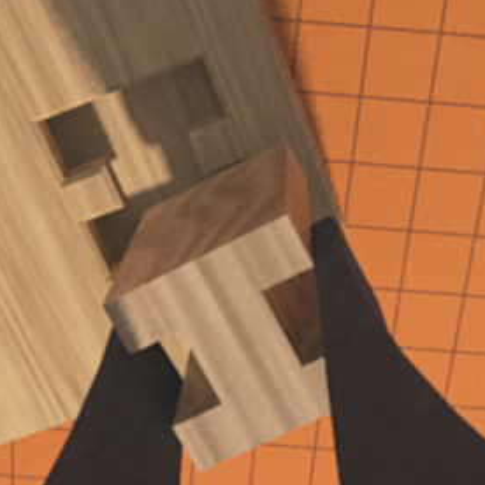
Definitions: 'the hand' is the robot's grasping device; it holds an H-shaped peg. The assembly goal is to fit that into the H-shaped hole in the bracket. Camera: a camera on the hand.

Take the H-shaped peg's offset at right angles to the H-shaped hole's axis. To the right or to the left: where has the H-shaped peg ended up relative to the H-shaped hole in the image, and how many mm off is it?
To the right, 16.9 mm

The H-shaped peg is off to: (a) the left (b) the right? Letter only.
b

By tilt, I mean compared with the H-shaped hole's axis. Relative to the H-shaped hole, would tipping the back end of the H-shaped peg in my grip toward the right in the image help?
Yes

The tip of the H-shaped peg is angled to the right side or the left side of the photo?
It is angled to the right side.

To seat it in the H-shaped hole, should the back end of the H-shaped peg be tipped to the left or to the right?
right

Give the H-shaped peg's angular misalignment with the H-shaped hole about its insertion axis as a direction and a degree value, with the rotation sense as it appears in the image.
anticlockwise 6 deg

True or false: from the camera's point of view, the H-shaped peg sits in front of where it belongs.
False

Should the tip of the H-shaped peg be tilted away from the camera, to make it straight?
No

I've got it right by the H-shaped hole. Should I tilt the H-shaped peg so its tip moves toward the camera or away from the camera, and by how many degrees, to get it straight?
Tip toward the camera, 7°
